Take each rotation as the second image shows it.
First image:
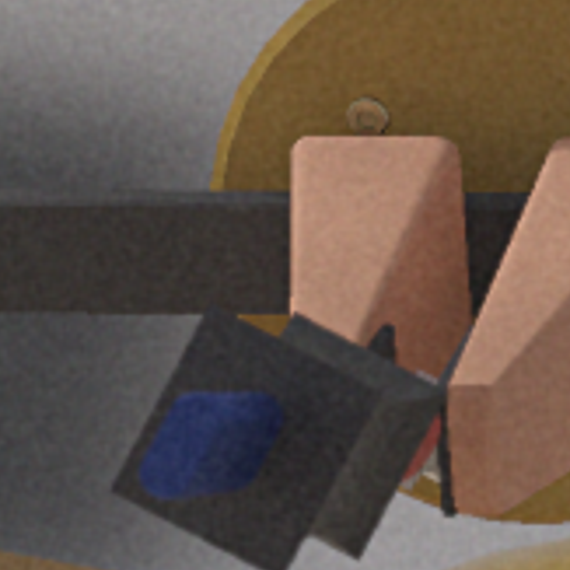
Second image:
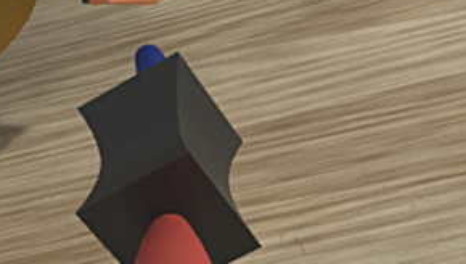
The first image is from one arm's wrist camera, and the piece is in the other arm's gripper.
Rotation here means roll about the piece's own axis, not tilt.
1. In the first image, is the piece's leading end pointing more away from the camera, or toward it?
Toward
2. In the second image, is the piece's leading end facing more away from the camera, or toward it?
Away
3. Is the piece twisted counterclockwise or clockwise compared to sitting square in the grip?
Counterclockwise
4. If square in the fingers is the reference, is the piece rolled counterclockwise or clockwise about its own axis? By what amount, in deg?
Counterclockwise, 27°
